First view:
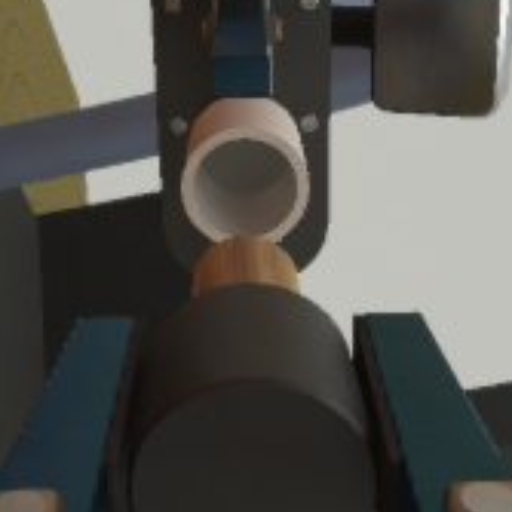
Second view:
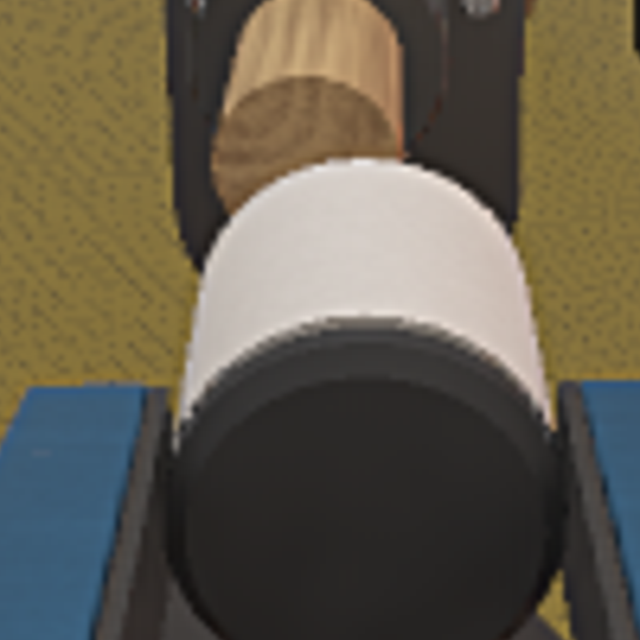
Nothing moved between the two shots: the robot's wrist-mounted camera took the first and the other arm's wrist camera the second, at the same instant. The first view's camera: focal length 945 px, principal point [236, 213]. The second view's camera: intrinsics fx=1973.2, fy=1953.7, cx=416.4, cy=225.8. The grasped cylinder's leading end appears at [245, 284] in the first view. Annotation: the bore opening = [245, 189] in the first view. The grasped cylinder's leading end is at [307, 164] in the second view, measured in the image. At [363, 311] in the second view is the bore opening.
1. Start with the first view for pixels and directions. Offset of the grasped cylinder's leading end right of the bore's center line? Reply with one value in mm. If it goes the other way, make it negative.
-0.2

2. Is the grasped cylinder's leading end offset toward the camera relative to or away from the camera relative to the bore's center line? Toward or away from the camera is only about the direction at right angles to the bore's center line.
away

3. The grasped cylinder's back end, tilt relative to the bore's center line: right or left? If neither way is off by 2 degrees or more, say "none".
none
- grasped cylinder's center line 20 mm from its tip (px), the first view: [248, 349]
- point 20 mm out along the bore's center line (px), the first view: [245, 232]
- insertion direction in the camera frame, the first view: [0.00, -0.35, 0.94]
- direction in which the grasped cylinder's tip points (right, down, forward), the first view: [-0.01, -0.33, 0.94]
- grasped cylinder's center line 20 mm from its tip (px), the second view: [316, 86]
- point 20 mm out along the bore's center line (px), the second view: [362, 203]
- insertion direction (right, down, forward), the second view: [0.03, 0.38, -0.93]
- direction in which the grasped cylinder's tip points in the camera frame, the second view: [0.01, 0.39, -0.92]
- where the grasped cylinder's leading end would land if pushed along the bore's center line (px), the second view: [297, 315]
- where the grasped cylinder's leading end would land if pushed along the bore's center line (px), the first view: [244, 213]

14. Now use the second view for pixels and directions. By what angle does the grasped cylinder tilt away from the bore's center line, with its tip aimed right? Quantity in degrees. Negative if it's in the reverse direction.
-1
